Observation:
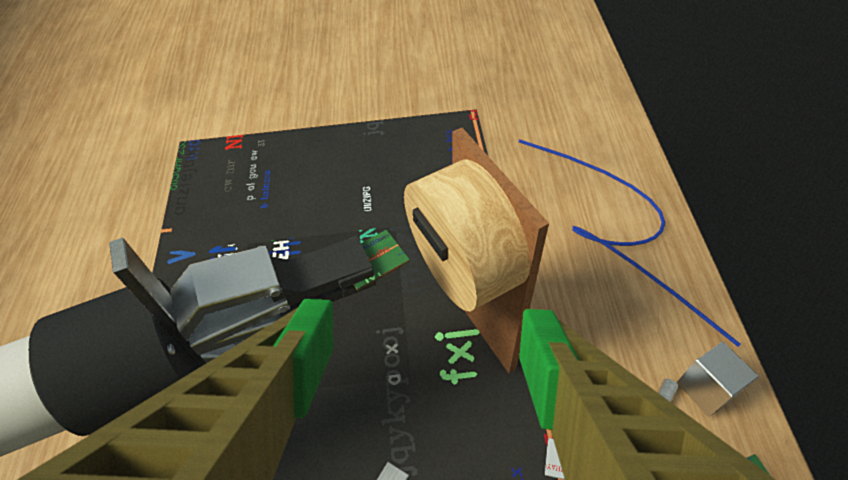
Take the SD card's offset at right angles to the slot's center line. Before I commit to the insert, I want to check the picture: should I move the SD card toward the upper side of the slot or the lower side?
Move it toward the lower side in the picture.

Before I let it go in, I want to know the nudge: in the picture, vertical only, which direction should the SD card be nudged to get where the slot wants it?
Down

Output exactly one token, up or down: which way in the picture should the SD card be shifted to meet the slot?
down

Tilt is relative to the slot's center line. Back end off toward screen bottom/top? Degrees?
Toward screen bottom, 3°

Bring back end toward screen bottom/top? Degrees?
Toward screen top, 3°

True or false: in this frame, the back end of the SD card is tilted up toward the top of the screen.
False
